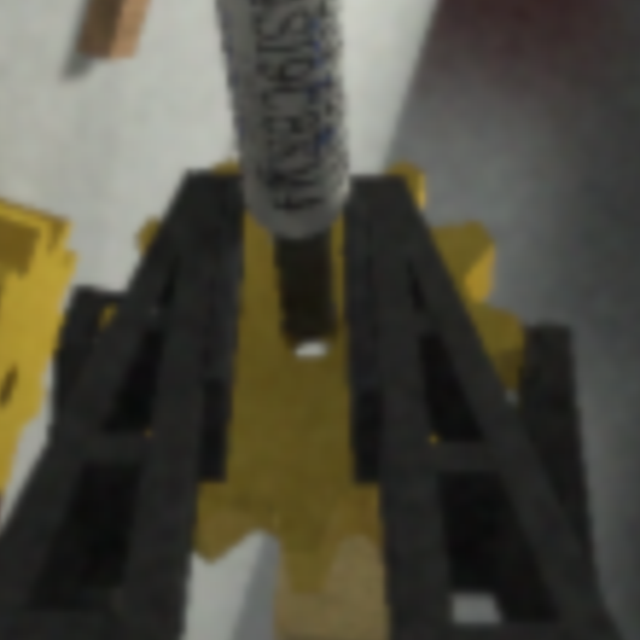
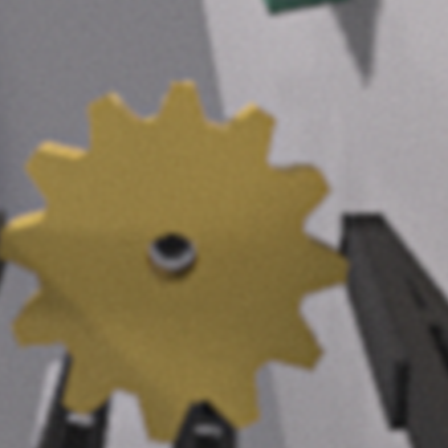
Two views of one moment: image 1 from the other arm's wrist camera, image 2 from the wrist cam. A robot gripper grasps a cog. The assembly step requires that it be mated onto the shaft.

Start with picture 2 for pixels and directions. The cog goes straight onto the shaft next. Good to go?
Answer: Yes. It's lined up and straight, so push it straight on.
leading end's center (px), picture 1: [310, 325]
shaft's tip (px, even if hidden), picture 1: [309, 321]
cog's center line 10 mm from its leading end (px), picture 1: [313, 361]
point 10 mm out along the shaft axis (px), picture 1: [313, 356]
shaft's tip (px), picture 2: [172, 241]
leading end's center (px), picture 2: [172, 242]
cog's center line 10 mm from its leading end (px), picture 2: [172, 254]
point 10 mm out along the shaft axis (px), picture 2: [172, 252]
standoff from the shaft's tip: 1 mm
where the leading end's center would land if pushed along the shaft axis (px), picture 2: [172, 241]
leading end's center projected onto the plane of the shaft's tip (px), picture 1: [309, 321]

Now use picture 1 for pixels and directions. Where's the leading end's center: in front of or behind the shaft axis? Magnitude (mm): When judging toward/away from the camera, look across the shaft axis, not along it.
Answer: 0 mm
